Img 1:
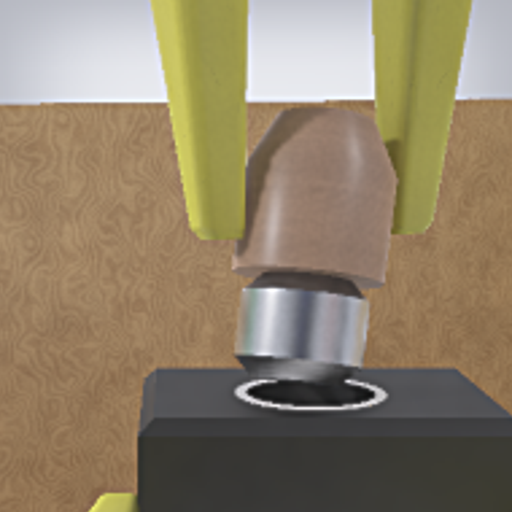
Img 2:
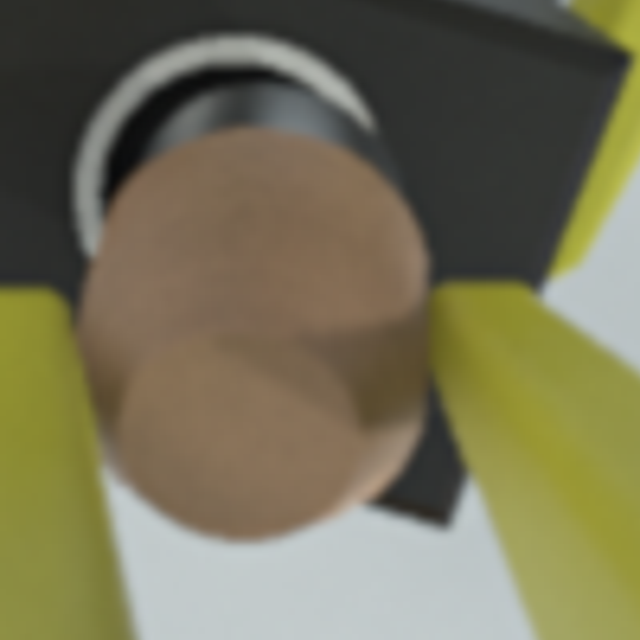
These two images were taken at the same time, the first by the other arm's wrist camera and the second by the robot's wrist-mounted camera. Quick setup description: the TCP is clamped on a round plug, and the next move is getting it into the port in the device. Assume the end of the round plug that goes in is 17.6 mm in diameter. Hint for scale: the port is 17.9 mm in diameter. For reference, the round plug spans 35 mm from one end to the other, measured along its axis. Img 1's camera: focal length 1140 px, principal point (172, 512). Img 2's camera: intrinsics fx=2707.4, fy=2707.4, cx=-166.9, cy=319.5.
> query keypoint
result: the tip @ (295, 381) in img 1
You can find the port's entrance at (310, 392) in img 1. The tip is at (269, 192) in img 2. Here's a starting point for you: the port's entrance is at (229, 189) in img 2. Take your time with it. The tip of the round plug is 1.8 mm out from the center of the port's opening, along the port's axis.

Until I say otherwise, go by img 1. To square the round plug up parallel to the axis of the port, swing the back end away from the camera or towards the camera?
Towards
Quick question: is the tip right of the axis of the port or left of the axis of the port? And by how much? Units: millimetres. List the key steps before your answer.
Tip at (295, 381), port at (310, 392)
Gap along the axis ≈ 1.8 mm
Pushed straight in, it lands at (294, 394)
Its miss has a component of 15.6 px left
Scale that way ≈ 7.3 px/mm
Offset = 15.6 / 7.3 = 2.1 mm
So: Left, 2.1 mm
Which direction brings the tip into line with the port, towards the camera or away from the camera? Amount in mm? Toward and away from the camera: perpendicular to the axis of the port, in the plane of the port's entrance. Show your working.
Img 1: tip at (295, 381), port at (310, 392)
Img 2: tip at (269, 192), port at (229, 189)
Let g be the gap along the axis, d the offset away from img 1's camera, and s the offset to the right in img 1
s ≈ -2.1 mm
In img 1 it looks 1.5 mm out along the axis: 0.98 g + 0.21 d = 1.5
In img 2 it looks 2.3 mm across the axis (right is positive): -0.79 d - 0.61 s = 2.3
Solving: g = 1.8 mm, d = -1.3 mm
So: Away, 1.3 mm
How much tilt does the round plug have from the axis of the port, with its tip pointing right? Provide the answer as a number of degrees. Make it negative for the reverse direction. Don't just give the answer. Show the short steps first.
Tip at (295, 381)
30 mm back along its center line: (321, 158)
If it were straight, that would be at (303, 151)
The difference has a component of 18.7 px right
At about 7.65 px/mm, that's 18.7 / 7.65 = 2.4 mm
Its back end leans asin(2.4 / 30) = 5° that way, so its tip points left
So: -5
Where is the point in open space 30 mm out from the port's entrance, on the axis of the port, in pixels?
(319, 166)
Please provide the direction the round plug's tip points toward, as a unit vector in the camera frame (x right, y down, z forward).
[-0.11, 0.99, 0.09]
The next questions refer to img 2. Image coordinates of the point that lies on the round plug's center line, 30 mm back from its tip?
(243, 399)
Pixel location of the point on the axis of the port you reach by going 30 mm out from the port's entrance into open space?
(291, 308)
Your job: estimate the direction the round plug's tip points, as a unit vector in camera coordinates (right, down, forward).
[0.19, -0.44, 0.88]
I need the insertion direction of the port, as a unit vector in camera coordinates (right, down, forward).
[0.02, -0.27, 0.96]
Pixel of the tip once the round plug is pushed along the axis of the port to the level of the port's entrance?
(265, 186)
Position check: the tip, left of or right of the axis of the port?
Right
